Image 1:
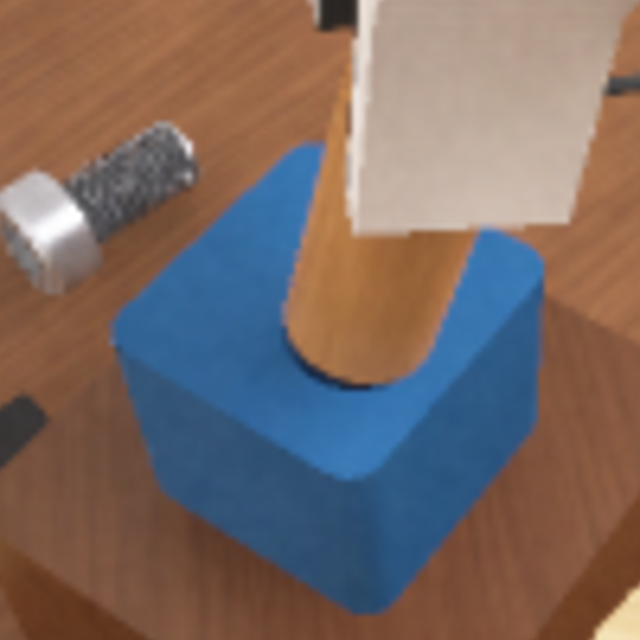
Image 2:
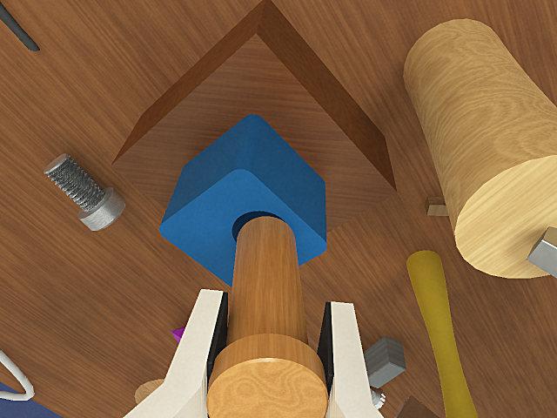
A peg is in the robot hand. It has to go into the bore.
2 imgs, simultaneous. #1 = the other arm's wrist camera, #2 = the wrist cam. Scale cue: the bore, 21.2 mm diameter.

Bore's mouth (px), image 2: (261, 233)
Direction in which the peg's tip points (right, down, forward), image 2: [-0.03, -0.43, 0.90]
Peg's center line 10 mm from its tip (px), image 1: (375, 275)
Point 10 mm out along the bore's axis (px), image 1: (355, 281)
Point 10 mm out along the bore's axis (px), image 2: (258, 253)
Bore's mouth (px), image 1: (359, 328)

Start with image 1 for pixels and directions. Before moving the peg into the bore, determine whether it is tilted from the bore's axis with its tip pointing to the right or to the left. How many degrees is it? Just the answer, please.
Left, 15 degrees
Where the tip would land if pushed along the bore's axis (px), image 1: (362, 341)
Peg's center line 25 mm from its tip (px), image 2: (266, 283)
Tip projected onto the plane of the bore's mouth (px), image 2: (267, 233)
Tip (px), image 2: (266, 242)

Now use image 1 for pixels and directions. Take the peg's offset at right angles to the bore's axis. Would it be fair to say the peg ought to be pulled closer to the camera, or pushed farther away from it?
pushed

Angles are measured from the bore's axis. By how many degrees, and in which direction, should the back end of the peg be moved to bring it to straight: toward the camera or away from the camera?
4°, away from the camera

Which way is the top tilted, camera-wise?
Toward the camera.
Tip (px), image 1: (360, 320)
